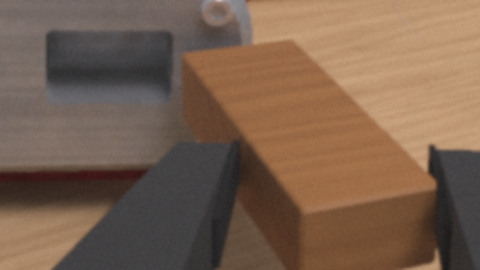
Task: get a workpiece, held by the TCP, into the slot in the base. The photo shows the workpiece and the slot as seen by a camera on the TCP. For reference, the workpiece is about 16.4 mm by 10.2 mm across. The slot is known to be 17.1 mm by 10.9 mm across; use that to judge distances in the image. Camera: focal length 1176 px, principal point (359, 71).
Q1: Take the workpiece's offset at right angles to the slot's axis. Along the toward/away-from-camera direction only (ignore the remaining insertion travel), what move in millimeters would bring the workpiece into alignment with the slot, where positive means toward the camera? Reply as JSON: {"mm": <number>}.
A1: {"mm": 4}

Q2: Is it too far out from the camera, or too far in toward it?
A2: Too far out from the camera, 4 mm.

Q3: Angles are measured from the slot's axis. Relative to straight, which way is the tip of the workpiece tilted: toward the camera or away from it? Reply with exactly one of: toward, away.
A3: toward

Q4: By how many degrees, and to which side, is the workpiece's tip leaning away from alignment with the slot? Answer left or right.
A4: 12 degrees, left

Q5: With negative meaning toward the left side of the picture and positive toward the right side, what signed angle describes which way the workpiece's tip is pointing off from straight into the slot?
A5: -12°

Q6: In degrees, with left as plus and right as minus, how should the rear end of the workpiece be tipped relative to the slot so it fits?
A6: +12°

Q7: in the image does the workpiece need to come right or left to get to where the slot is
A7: left

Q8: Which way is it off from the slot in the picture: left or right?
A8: Right

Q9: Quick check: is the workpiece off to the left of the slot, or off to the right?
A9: It's off to the right.

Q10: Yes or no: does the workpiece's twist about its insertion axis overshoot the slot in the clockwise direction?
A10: No

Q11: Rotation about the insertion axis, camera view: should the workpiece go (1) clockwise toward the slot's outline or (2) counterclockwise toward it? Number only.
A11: 1

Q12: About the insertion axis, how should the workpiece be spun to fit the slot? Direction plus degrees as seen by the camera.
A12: CW 3°
